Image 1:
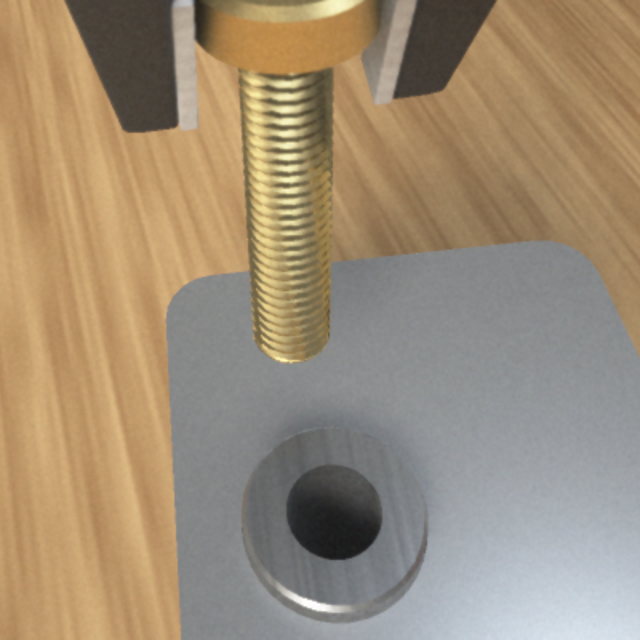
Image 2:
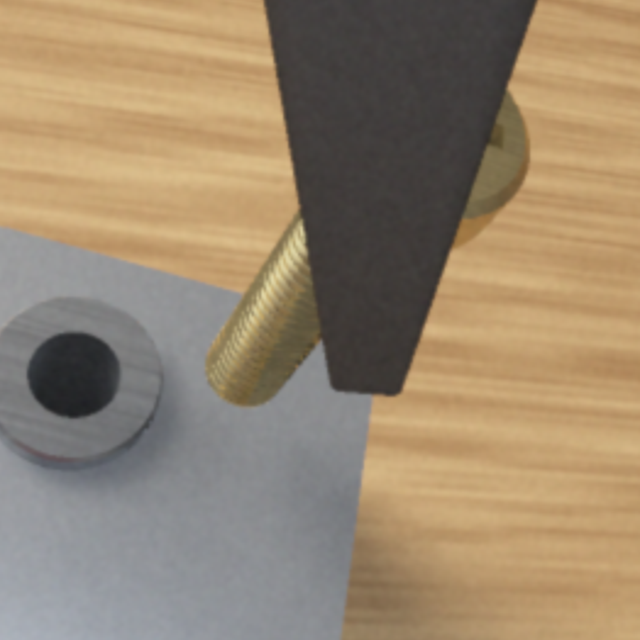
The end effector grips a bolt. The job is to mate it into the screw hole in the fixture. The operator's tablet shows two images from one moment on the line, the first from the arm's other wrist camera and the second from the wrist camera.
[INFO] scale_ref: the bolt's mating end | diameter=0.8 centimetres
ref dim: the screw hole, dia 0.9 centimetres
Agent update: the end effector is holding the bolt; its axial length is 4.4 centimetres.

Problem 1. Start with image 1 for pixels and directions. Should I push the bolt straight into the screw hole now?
No. Swing the bolt's tail end 3 deg toward the camera, pivoting on its tip. Shift the bolt 4.3 mm right and 14.6 mm toward the camera. Then slide it straight in.
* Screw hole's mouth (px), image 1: (334,510)
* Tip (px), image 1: (291,332)
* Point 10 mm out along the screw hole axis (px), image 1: (336,453)
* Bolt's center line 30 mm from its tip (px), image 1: (286,101)
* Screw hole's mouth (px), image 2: (74,373)
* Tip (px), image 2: (243,370)
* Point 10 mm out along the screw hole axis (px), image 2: (87,330)
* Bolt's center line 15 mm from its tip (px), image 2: (292,303)
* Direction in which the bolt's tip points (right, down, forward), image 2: [-0.34, 0.53, 0.77]
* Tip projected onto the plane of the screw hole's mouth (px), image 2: (228,396)
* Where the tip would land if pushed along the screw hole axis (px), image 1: (292,370)
